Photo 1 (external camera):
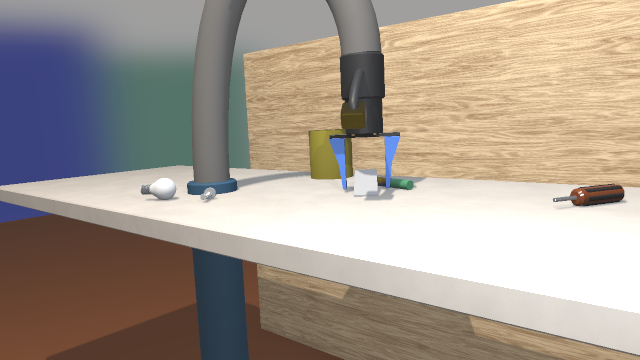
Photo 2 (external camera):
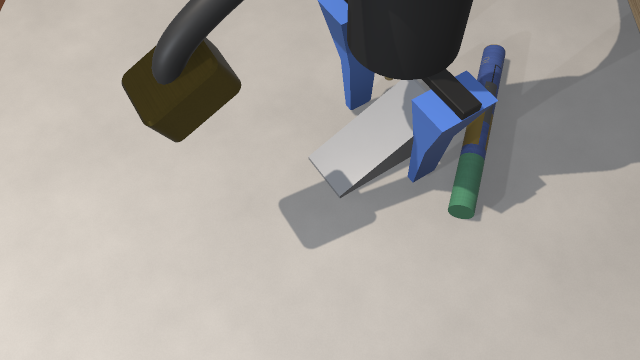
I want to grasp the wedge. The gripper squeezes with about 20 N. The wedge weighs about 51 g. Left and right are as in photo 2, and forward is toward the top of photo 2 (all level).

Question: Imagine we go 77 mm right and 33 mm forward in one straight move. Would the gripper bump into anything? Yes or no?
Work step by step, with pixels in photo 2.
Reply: Path of the gripper's tip: (388, 137) to (494, 98)
Height above the table: 6 mm to 6 mm
After 18 mm, a finger hits the marker at (459, 159).
Answer: Yes
